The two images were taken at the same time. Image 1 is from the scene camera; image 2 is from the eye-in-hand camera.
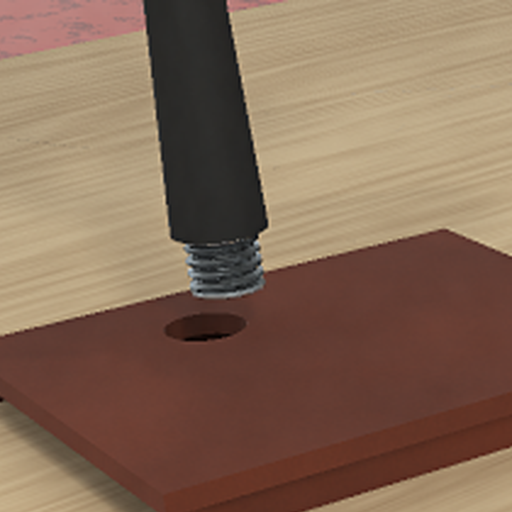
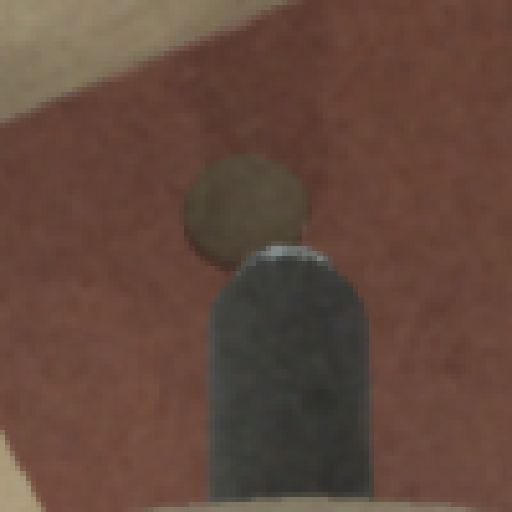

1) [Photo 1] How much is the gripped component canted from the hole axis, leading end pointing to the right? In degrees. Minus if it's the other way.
2.1
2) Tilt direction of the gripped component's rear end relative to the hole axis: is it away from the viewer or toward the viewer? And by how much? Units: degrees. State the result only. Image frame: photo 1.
1.7 degrees away
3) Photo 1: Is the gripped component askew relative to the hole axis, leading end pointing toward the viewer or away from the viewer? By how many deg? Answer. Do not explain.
1.7 degrees toward
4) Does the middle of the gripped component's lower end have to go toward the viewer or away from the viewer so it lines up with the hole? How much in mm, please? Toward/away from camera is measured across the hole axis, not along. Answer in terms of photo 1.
7.8 mm away
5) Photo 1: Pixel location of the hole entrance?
[205, 326]
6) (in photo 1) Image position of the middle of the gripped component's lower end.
[228, 288]
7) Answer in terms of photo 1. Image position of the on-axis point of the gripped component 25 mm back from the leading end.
[210, 169]
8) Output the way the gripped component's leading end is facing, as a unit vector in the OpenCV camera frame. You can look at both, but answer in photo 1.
[0.07, 0.90, 0.43]
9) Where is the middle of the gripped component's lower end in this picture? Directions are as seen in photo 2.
[287, 299]
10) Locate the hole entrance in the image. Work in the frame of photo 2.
[246, 215]
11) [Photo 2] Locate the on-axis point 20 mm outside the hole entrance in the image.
[248, 267]
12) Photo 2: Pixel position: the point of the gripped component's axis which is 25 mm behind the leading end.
[288, 372]
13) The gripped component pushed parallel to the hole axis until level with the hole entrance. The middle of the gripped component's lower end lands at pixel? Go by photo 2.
[284, 271]
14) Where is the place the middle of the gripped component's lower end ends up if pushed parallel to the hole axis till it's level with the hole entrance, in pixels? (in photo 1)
[233, 336]
